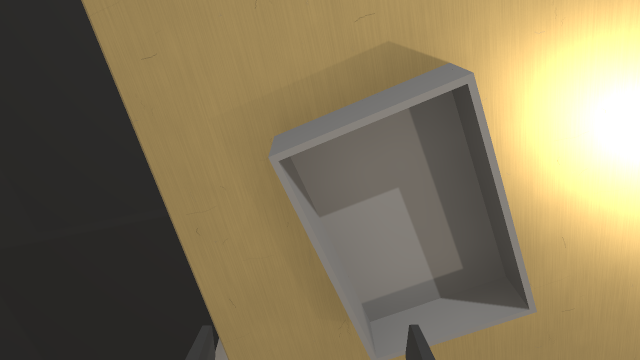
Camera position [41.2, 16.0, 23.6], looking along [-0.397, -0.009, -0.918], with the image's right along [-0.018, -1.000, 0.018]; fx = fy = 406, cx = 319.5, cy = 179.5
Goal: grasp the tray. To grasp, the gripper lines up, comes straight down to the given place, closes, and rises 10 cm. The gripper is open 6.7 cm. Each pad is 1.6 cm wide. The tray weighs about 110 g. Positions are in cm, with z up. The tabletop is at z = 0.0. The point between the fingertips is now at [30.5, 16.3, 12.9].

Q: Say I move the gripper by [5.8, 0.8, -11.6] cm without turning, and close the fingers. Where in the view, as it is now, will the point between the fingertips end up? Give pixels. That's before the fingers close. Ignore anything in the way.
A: [293, 101]

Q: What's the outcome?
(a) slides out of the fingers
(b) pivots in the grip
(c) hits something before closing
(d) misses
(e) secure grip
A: c
